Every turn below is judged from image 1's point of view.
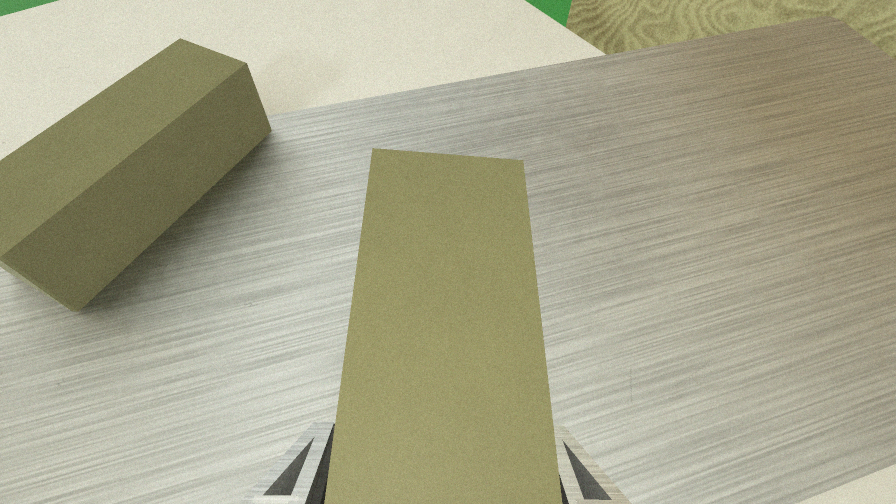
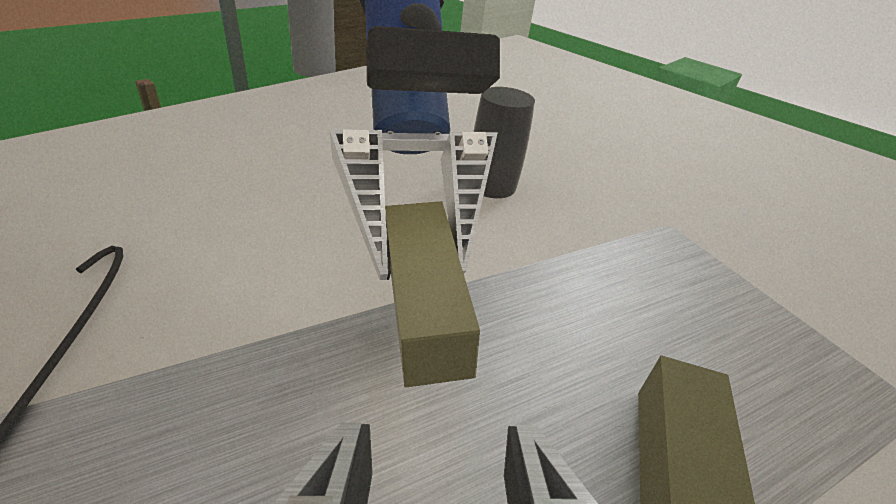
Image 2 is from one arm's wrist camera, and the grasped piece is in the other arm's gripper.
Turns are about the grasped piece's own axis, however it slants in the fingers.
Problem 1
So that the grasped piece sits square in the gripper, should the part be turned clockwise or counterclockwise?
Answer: Counterclockwise
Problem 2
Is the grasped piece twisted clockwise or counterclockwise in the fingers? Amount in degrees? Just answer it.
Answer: Clockwise, 5°
